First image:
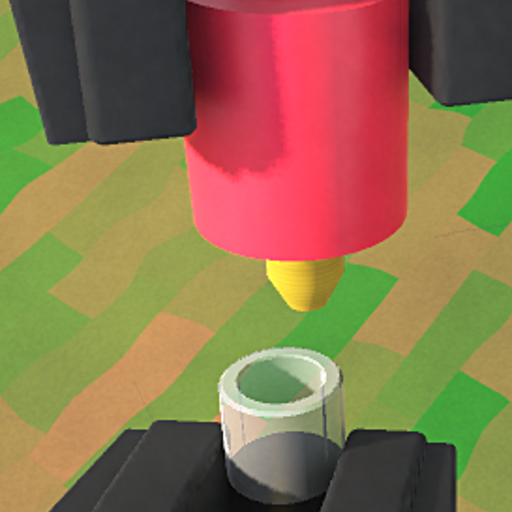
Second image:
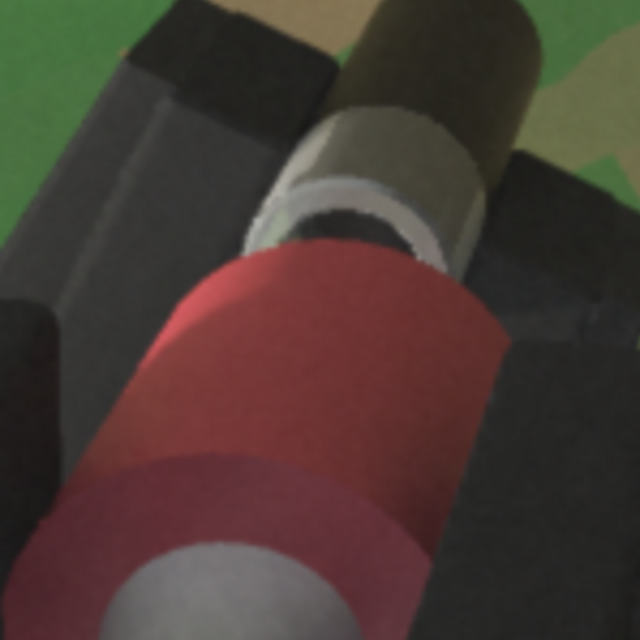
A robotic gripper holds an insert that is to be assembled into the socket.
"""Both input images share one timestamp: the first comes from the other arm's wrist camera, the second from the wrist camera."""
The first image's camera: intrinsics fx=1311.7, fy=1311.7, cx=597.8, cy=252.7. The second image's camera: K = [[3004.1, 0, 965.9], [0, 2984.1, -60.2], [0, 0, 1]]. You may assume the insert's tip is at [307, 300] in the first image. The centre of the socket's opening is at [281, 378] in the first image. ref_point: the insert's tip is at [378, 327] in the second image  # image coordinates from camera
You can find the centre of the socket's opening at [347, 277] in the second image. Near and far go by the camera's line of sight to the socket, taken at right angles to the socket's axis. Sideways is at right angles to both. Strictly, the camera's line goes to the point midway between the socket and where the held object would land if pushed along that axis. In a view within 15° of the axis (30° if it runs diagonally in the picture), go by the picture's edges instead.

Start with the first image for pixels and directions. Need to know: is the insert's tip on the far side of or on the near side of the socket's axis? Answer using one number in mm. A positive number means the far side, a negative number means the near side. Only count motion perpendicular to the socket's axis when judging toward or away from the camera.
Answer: 2
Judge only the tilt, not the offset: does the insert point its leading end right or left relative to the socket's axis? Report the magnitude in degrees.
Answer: 0.0°
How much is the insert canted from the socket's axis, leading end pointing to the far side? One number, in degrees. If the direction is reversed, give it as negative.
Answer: 0.0
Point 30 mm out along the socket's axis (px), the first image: [262, 111]
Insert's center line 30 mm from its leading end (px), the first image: [291, 21]
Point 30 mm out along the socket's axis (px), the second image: [224, 536]
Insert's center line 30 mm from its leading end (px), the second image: [255, 610]
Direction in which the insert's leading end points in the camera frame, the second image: [0.01, -0.33, 0.94]
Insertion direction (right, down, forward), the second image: [0.01, -0.33, 0.94]
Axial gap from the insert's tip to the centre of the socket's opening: 8 mm
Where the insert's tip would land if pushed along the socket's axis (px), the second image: [405, 265]
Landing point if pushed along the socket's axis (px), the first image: [311, 366]
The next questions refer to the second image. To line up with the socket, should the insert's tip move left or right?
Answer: Left
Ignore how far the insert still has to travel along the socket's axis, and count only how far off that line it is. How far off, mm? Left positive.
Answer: -3 mm
